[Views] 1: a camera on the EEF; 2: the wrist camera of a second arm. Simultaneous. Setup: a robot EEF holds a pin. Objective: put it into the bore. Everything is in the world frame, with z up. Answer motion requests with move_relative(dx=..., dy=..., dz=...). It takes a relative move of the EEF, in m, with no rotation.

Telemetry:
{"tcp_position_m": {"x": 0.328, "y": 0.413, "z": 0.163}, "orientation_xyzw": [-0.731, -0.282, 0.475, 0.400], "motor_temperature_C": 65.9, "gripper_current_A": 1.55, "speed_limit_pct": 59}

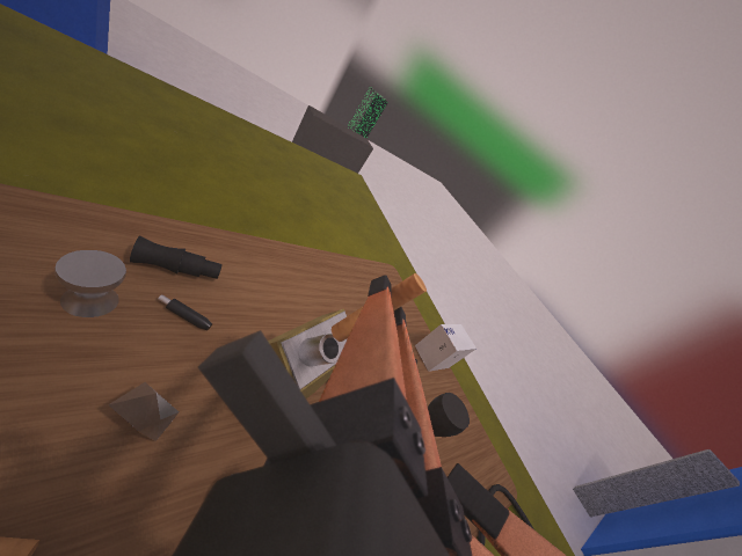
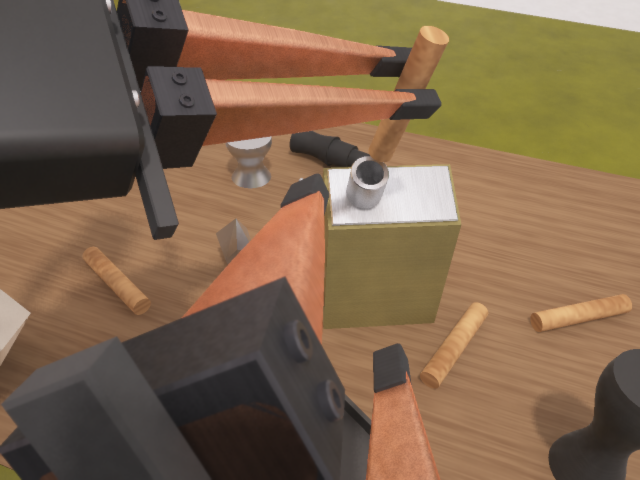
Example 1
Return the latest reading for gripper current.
1.55 A

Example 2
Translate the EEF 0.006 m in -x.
move_relative(dx=-0.006, dy=0.000, dz=0.000)
